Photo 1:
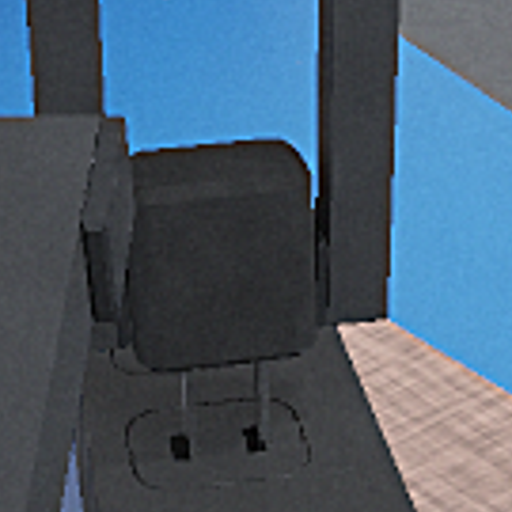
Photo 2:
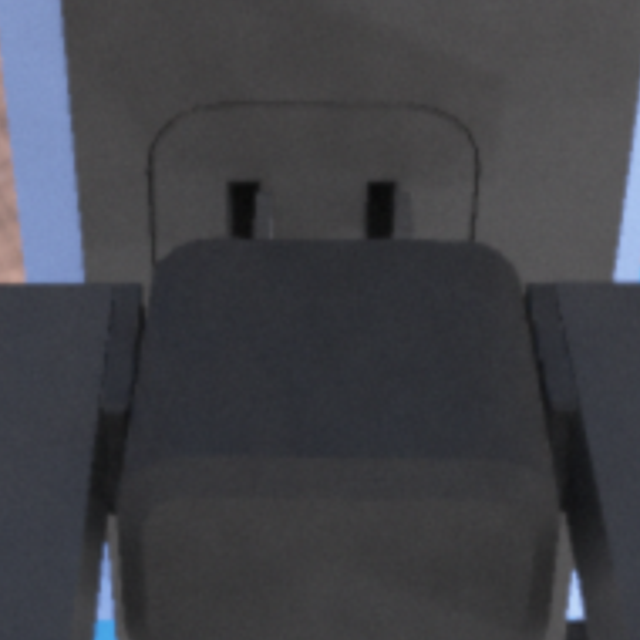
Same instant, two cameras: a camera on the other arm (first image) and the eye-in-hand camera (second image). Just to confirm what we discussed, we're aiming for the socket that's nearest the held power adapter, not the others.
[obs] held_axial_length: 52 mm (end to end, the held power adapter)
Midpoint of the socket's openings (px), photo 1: (217, 442)
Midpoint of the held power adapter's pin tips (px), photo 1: (227, 438)
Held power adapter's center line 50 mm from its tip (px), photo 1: (213, 172)
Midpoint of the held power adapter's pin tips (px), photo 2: (333, 219)
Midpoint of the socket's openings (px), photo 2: (312, 217)
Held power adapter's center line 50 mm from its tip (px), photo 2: (336, 572)
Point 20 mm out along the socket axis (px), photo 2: (316, 348)
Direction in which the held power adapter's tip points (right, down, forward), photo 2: [0.02, -0.56, 0.83]
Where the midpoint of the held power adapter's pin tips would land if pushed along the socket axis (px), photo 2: (333, 216)
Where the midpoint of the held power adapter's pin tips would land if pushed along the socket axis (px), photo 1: (227, 440)
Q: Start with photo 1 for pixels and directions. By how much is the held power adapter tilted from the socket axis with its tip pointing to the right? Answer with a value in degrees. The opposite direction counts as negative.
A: 2
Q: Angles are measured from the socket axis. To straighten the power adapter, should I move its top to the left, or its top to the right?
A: Top to the right
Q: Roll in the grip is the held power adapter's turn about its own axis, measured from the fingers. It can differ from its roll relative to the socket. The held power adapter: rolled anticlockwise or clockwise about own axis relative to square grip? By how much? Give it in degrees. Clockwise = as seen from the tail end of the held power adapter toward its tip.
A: 0°
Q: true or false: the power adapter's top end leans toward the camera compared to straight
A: false
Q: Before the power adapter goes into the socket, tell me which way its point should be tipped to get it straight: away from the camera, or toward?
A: Away
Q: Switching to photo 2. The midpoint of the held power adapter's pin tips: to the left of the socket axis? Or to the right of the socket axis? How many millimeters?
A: Right, 1.9 mm
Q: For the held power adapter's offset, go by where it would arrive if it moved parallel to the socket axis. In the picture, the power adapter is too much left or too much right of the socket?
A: Too much right
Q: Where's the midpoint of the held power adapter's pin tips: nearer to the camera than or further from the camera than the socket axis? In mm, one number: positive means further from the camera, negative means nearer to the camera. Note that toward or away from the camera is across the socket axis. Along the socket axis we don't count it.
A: 0.0
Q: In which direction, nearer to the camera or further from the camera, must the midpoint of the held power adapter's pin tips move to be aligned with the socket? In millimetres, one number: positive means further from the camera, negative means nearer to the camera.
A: 0.0
